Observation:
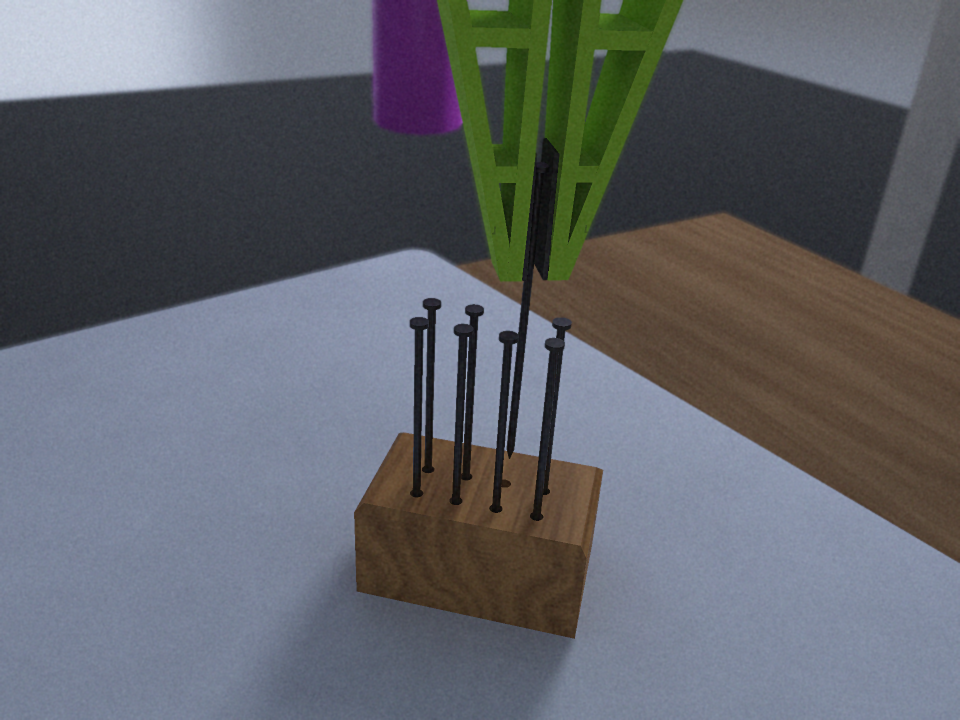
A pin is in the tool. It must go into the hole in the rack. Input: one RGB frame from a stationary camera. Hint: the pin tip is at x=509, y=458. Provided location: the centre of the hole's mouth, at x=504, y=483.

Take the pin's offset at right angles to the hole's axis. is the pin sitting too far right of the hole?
yes
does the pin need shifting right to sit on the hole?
no
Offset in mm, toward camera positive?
2.3 mm
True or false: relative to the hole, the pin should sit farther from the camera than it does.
True
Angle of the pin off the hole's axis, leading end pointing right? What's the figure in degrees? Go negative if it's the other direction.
-1
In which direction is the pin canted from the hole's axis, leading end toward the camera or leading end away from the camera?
toward
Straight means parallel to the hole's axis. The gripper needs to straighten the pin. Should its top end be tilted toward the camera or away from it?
toward
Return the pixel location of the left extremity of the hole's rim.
x=498, y=483
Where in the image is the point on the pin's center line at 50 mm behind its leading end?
x=530, y=253
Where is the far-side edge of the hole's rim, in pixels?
x=504, y=479
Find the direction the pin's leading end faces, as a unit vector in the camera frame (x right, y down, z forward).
[-0.07, 0.88, 0.48]
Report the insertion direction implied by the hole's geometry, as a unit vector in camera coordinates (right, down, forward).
[-0.05, 0.86, 0.50]
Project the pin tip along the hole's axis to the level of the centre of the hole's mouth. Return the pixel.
x=506, y=490
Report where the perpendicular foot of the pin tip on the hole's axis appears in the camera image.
x=507, y=452
